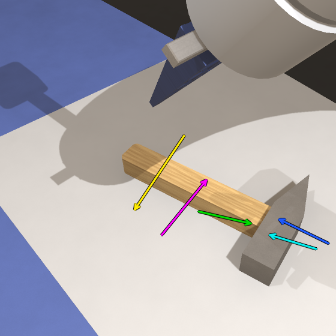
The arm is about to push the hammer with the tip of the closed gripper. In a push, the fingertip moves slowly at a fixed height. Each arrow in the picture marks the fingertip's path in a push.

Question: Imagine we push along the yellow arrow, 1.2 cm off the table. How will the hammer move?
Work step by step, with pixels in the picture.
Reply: The push goes from [184, 135] to [134, 209].
In the picture, it goes mostly down.
The center of mass is at [270, 227].
The push's line passes left of the center of mass.
Pushing down, left of the center of mass, turns it counterclockwise.
Answer: It slides, and turns counterclockwise by about 35° (seen from above).
